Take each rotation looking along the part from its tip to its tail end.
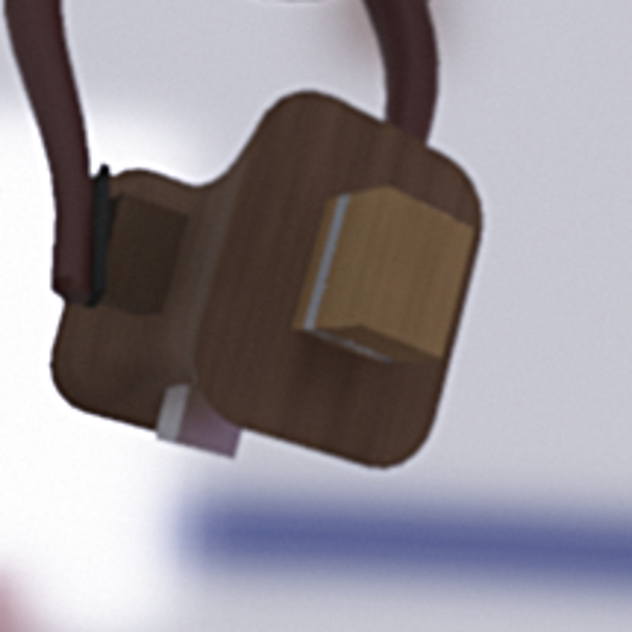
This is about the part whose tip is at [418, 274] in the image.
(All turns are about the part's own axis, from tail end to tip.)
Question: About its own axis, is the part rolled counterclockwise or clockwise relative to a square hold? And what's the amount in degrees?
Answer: Clockwise, 9 deg
